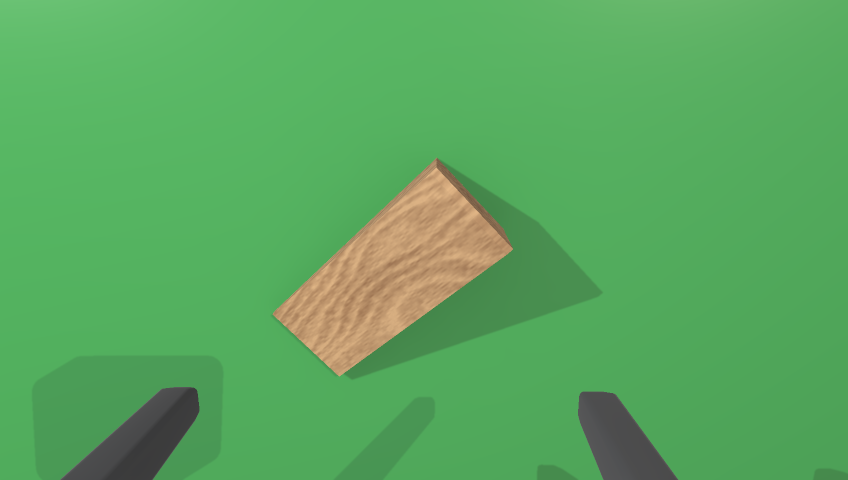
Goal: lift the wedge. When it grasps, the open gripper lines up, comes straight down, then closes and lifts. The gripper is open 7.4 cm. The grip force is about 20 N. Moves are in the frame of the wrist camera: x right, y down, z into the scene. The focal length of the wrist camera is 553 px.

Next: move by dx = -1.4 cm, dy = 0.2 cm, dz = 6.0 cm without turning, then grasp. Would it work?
No.
